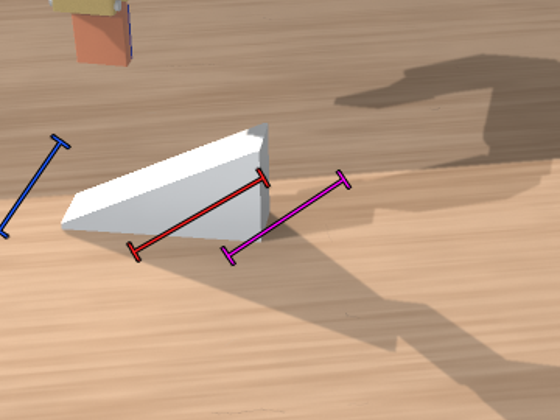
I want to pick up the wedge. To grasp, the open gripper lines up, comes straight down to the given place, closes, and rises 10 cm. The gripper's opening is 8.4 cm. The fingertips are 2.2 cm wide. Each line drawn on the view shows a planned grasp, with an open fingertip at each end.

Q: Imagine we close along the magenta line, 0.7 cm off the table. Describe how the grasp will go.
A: It slips out as the fingers close.
